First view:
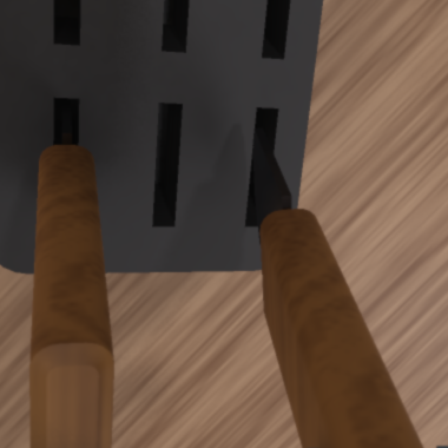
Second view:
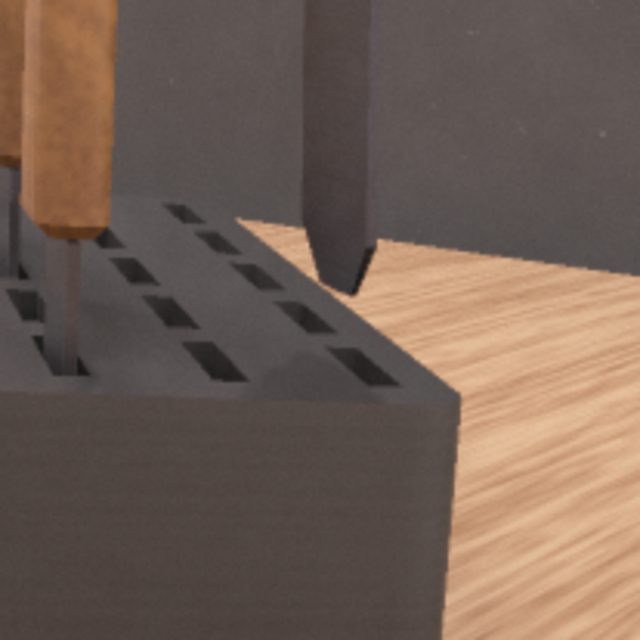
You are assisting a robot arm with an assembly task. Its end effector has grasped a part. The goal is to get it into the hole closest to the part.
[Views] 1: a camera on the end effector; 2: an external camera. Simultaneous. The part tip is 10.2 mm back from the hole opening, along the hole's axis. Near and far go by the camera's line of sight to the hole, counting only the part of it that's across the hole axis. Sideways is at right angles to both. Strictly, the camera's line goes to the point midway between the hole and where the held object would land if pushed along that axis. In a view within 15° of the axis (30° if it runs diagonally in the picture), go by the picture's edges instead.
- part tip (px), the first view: (255, 172)
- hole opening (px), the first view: (261, 169)
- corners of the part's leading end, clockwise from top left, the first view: (252, 145), (256, 145), (258, 199), (255, 199)
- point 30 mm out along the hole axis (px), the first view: (290, 224)
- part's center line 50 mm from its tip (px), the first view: (296, 284)
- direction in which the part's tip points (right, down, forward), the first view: [-0.25, -0.43, 0.87]
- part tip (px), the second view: (337, 289)
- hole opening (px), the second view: (362, 366)
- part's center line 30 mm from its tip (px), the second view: (341, 70)
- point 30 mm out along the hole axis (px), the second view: (377, 150)
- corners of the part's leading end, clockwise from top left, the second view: (319, 282), (325, 282), (356, 297), (350, 297)
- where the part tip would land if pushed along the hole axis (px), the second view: (332, 361)
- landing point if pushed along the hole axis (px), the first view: (247, 155)
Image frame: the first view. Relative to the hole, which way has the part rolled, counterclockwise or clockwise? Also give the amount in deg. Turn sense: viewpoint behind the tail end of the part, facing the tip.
counterclockwise, 7.9 degrees
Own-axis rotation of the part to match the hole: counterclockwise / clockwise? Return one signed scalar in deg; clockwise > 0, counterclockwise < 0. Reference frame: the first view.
7.9
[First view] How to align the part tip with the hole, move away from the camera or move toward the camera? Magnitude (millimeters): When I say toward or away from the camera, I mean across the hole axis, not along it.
away, 4.6 mm
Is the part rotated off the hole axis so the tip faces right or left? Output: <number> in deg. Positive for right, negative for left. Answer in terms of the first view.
2.8
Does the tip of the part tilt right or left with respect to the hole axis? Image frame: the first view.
right
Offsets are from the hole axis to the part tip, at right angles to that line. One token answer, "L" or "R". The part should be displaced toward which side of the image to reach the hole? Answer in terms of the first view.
R
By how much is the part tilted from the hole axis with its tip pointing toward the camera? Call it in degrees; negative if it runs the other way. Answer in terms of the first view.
-1.3
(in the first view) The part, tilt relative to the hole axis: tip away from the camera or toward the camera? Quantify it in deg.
away, 1.3 degrees
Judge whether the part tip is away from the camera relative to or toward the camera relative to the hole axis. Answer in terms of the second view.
away
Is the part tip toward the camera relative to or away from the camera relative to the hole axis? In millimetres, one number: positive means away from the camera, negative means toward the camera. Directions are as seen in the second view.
2.3
